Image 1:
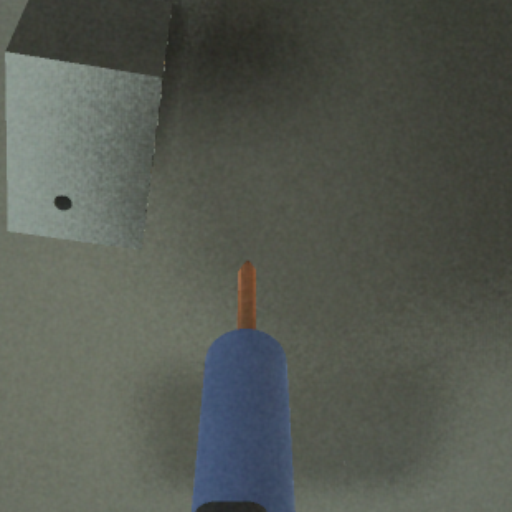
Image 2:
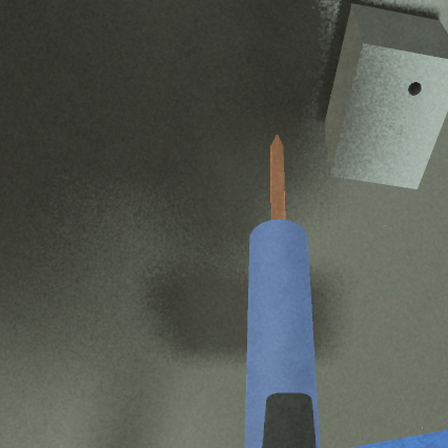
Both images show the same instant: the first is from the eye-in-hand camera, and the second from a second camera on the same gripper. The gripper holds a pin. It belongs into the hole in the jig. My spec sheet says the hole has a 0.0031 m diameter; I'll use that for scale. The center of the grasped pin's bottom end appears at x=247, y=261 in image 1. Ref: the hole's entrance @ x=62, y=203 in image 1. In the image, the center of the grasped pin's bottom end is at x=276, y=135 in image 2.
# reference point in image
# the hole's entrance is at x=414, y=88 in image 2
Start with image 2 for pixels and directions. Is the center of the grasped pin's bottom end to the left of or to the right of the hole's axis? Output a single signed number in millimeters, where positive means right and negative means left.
-31
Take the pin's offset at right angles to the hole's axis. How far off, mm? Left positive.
31 mm
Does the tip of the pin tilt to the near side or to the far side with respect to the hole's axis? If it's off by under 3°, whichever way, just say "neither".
near side
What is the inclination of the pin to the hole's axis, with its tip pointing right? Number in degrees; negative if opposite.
1
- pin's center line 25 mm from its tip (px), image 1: x=246, y=344
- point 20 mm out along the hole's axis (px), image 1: x=44, y=273
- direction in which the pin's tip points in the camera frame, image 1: [0.02, -0.56, 0.83]
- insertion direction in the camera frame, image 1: [0.00, -0.70, 0.71]
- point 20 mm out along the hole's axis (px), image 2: x=430, y=127
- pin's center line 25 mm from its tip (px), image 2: x=278, y=221
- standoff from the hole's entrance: 19 mm
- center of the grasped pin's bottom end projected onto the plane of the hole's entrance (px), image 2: x=278, y=97
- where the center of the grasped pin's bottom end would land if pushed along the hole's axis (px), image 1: x=246, y=193
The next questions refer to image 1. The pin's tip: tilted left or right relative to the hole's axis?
right
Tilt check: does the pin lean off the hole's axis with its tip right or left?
right
